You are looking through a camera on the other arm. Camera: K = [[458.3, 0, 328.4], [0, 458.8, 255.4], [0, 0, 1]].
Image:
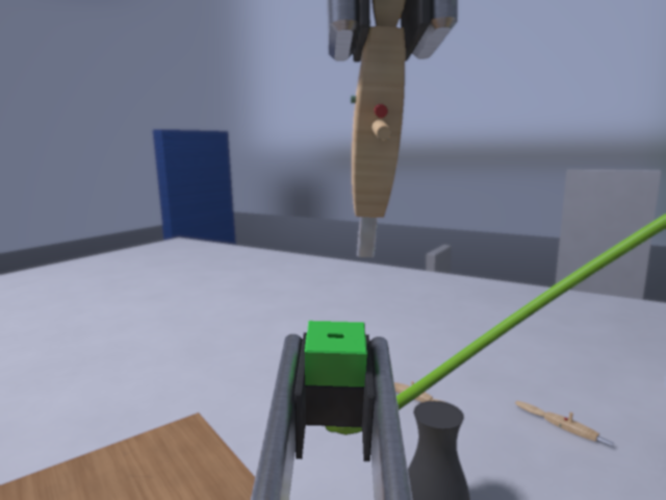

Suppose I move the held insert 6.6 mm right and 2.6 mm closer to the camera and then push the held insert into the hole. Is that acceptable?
Not yet. That move goes the wrong way. Tilt the held insert's rear end 6 deg closer to the camera, pivoting on its leading end. Turn it 3 deg clockwise, as seen from its rear end. Shift the held insert 6.6 mm left and 2.6 mm closer to the camera. Then push it straight in.

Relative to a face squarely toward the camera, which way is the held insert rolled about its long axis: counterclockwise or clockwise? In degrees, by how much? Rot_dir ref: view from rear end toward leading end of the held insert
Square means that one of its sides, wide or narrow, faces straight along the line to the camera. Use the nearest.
counterclockwise, 8 deg

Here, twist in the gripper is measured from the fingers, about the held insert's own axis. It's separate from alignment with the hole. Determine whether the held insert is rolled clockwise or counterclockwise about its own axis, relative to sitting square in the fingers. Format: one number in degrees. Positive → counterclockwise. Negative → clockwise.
0
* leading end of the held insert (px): (365,256)
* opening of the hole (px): (336,335)
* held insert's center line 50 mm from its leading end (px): (385,30)
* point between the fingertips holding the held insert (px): (387,46)
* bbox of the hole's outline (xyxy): [327, 333, 344, 337]
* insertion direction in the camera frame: [-0.01, 0.87, 0.50]
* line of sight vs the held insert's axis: 66 deg
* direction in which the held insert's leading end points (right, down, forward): [-0.05, 0.91, 0.40]
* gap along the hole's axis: 23.3 mm
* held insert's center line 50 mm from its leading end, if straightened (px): (379,30)
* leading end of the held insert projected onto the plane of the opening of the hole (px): (360,330)
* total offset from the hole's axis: 7.1 mm
